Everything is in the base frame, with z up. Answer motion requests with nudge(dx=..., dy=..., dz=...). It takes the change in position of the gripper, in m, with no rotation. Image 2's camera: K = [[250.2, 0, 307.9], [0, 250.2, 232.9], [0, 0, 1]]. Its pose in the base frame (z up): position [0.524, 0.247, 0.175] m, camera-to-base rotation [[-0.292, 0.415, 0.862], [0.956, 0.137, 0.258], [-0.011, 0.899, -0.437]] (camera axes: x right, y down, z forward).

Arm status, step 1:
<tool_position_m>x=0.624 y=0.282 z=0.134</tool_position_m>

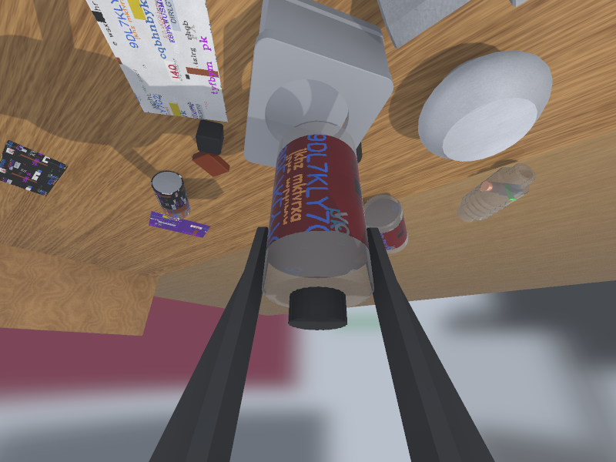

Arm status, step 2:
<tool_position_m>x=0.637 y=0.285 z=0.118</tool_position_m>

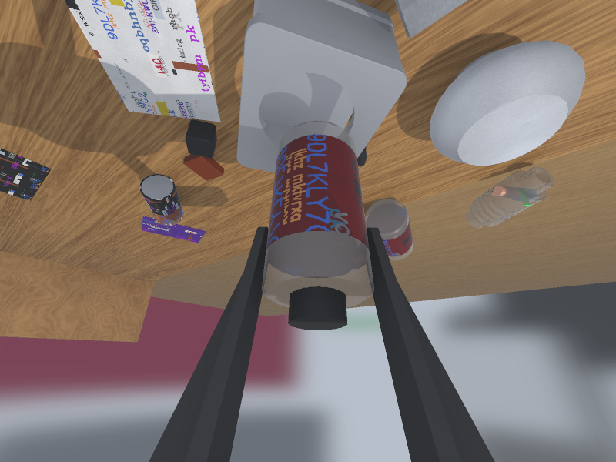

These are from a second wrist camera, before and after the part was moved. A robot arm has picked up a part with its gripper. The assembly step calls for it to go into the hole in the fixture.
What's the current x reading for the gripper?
0.637

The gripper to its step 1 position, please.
nudge(dx=-0.013, dy=-0.003, dz=0.016)
